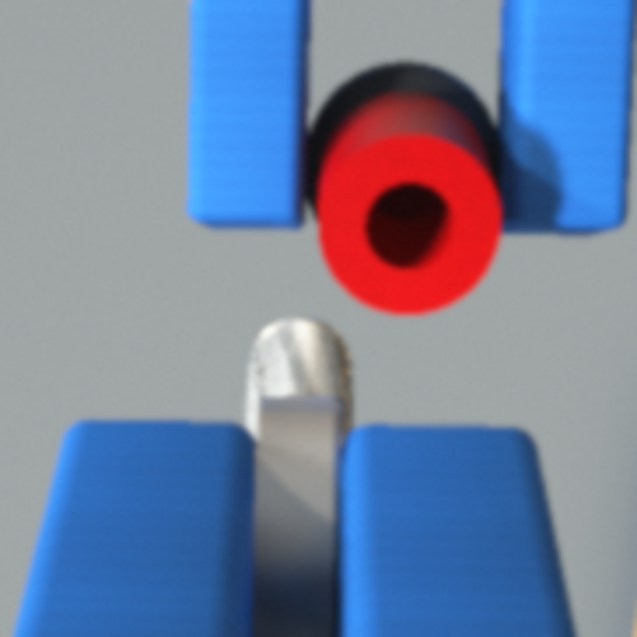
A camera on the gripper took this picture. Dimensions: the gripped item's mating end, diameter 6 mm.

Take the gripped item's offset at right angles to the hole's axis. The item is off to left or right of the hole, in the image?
Left
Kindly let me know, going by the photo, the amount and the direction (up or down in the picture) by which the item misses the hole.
Down, 1.9 mm
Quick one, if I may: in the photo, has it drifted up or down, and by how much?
Down, 1.9 mm
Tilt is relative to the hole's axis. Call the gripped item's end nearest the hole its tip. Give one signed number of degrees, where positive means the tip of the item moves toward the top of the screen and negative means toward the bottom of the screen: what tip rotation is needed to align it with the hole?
-7
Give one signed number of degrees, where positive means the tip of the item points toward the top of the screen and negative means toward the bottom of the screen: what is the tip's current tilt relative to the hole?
7
